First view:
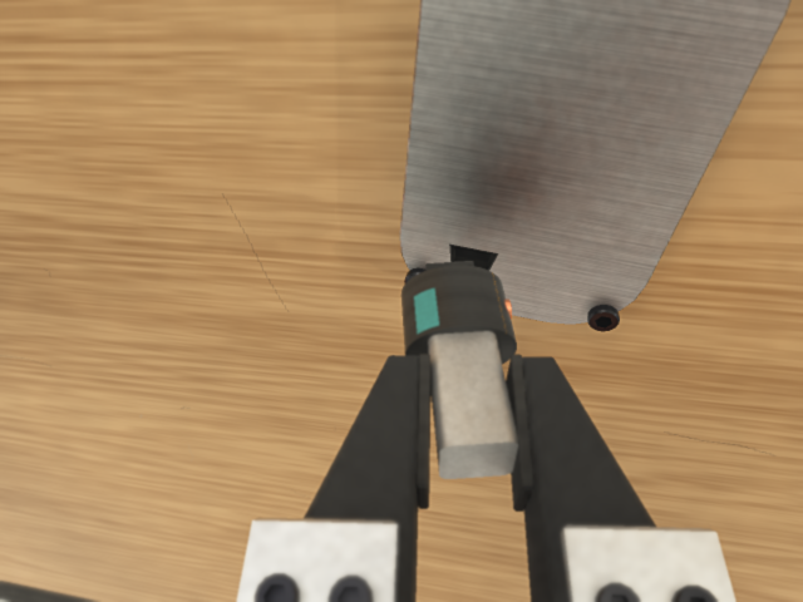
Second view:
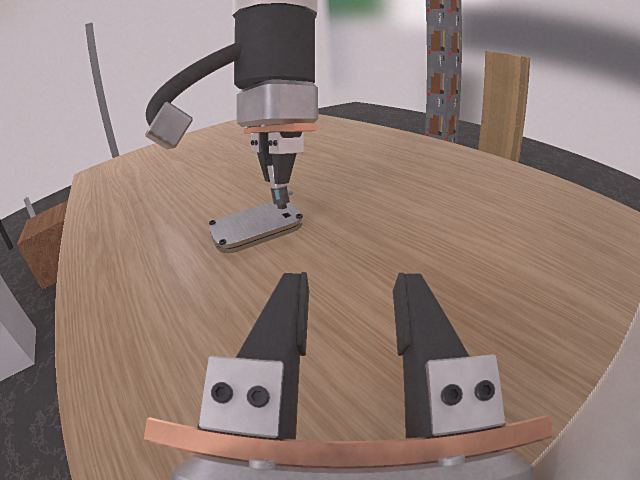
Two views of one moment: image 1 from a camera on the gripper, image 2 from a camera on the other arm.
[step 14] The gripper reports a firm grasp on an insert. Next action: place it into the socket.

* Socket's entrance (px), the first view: (471,260)
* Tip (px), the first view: (448,271)
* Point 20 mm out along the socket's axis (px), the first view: (458,329)
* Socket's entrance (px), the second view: (286,215)
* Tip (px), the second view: (282,208)
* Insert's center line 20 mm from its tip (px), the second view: (278,186)
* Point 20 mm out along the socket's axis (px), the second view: (283,195)
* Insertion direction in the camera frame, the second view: [0.07, 0.83, 0.55]
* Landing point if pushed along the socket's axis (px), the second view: (284,218)
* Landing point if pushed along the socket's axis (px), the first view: (456,241)

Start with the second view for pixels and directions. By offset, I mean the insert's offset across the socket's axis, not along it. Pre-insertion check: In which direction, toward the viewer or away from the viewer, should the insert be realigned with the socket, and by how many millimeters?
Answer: Away from the viewer, 5 mm

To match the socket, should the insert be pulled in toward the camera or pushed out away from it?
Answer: Pushed out

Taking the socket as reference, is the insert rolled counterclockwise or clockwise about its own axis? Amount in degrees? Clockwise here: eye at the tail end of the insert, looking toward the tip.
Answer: Counterclockwise, 6.2°

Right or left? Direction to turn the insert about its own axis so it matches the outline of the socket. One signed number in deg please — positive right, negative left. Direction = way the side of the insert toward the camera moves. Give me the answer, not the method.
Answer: -6.2

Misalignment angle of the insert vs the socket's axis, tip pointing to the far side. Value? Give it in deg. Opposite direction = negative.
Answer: -15.0

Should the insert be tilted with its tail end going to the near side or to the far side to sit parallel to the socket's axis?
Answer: Near side

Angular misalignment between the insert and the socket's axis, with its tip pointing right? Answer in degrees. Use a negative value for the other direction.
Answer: 2.9

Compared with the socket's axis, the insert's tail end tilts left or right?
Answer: Left

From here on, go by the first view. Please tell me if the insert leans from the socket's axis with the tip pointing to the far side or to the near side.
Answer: Near side

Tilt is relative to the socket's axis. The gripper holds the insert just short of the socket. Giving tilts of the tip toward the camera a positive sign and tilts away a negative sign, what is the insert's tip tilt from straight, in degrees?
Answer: +2.4°
